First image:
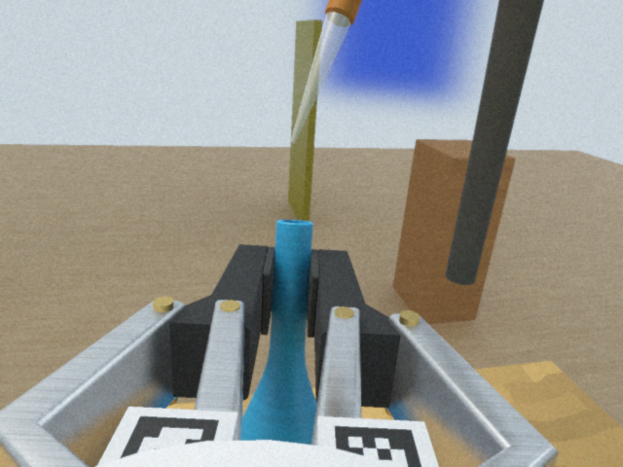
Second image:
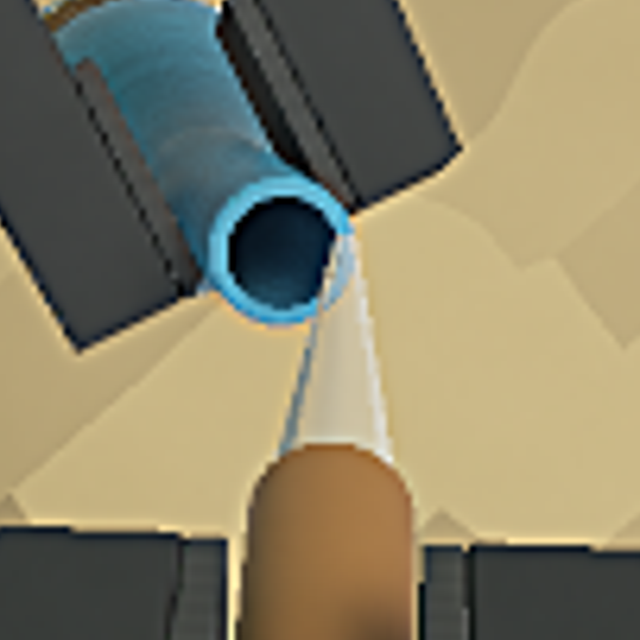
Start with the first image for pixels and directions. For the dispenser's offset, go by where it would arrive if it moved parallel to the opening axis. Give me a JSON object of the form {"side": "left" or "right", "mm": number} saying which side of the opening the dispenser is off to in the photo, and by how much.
{"side": "left", "mm": 2}
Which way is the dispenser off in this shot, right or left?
It's off to the left.
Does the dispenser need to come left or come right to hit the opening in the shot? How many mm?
Right, 2 mm
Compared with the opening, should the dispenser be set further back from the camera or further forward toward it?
Further back
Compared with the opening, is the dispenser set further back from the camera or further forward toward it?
Further forward
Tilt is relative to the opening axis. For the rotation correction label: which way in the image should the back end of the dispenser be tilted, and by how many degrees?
Left, 17°
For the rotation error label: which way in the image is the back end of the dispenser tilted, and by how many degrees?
Right, 17°
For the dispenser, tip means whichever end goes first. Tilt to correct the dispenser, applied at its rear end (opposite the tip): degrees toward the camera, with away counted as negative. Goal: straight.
8°
